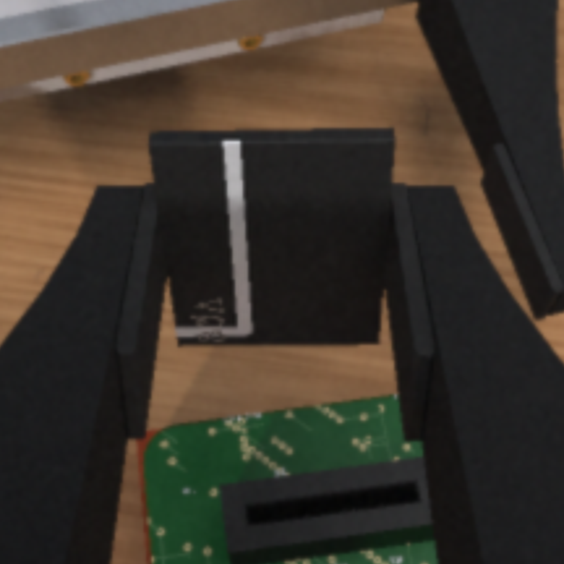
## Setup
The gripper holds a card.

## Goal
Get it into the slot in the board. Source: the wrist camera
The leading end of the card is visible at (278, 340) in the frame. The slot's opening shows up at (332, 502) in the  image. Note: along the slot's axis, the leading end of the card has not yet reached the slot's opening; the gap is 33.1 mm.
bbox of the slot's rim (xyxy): [246, 481, 419, 524]
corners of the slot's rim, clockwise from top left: (246, 505), (415, 481), (419, 500), (249, 524)
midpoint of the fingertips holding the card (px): (275, 225)
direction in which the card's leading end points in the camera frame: [0.04, 0.68, 0.73]
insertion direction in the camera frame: [0.02, 0.44, 0.90]
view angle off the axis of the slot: 13 degrees
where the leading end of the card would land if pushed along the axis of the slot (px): (277, 422)
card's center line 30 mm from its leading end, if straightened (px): (278, 221)
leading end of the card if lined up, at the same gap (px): (347, 436)

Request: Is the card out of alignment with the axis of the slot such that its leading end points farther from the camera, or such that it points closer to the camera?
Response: closer

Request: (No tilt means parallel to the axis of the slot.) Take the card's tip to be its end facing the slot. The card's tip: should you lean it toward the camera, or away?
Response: away

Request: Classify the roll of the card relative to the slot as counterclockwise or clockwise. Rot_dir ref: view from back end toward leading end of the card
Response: clockwise

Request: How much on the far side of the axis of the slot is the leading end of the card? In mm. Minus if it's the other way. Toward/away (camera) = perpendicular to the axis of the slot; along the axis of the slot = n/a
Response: 11

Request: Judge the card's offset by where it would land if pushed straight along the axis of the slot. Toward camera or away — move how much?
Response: 11 mm toward the camera.

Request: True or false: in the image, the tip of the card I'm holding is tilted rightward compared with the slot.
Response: True

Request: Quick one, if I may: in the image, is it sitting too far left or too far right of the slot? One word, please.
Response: left

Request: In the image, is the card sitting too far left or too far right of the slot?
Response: Left
